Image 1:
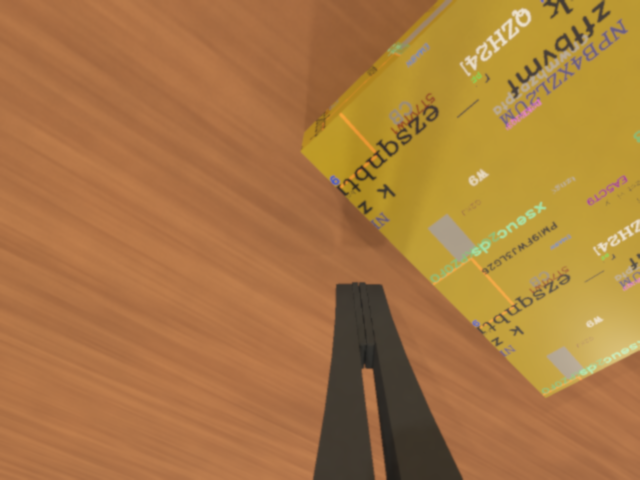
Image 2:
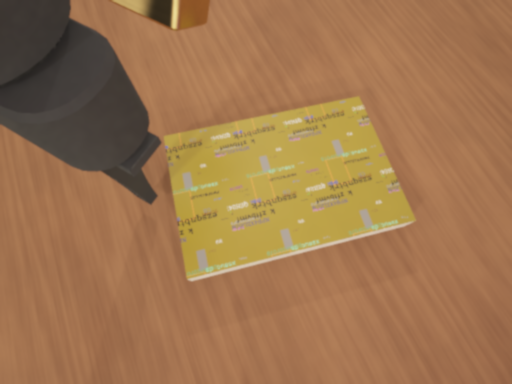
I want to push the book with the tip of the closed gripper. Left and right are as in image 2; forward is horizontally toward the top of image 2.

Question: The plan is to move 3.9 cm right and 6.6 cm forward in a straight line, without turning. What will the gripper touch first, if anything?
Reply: The book
